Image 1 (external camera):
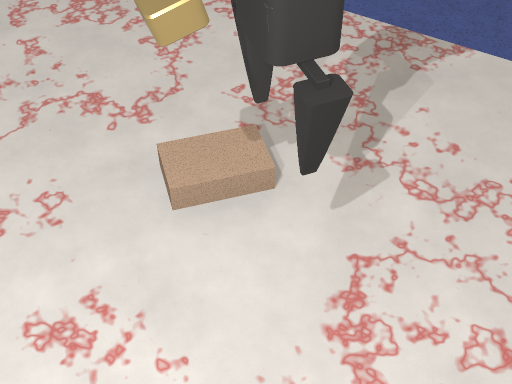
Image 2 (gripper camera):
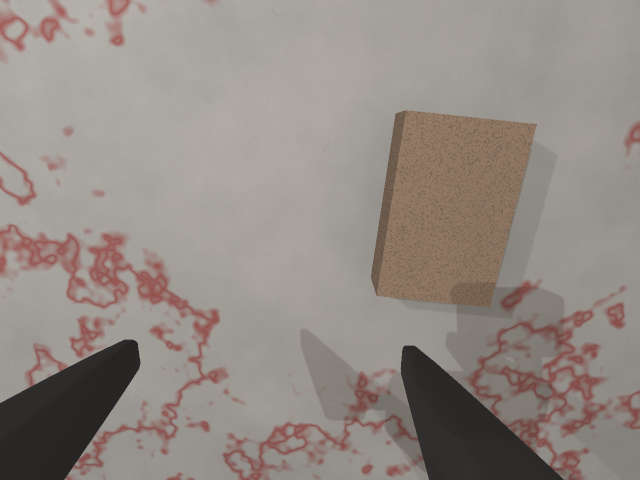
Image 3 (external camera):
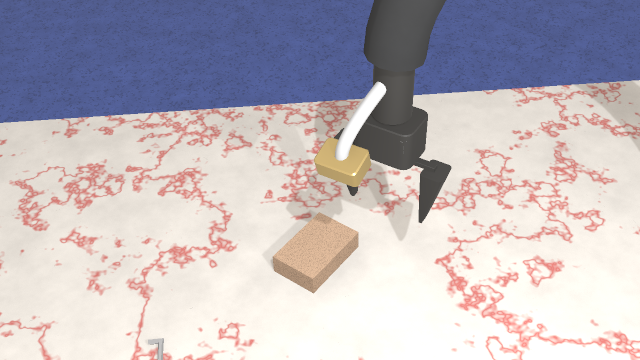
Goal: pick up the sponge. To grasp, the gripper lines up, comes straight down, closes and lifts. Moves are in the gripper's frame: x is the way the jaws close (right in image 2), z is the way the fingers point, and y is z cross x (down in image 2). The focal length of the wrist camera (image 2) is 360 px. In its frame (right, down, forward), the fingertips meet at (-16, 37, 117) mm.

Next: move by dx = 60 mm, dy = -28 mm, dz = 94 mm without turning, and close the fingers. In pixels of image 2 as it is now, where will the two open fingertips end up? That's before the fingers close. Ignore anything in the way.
(326, 211) and (481, 213)

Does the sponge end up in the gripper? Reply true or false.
false

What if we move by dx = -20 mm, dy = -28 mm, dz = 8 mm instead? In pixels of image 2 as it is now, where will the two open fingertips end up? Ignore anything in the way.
(77, 262) and (339, 267)

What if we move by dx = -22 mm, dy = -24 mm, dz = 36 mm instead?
(122, 246) and (333, 250)

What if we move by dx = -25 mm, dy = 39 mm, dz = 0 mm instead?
(82, 448) and (320, 454)

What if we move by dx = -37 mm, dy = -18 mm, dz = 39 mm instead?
(91, 260) and (295, 263)
